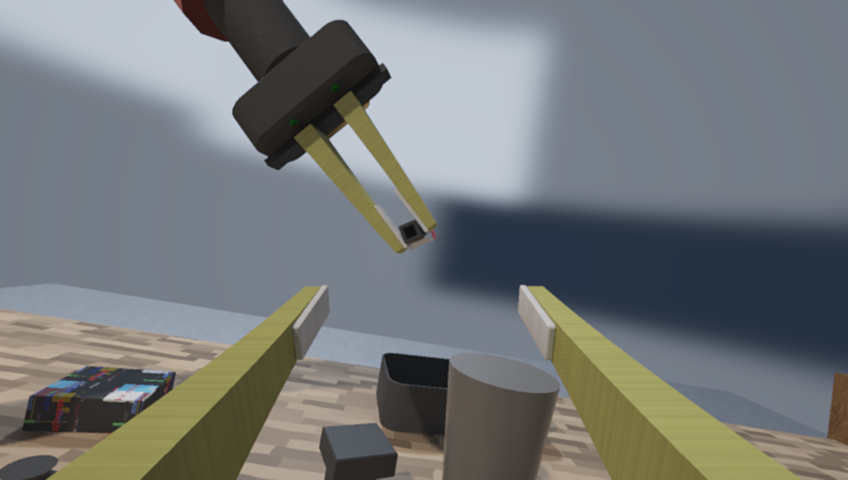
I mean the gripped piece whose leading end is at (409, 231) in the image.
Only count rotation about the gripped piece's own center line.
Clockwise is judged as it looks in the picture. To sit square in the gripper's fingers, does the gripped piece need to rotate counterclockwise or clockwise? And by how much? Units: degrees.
15° counterclockwise
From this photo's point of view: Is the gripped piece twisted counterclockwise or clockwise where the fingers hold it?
clockwise
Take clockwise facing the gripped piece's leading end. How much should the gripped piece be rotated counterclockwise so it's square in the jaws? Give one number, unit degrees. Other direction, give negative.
15
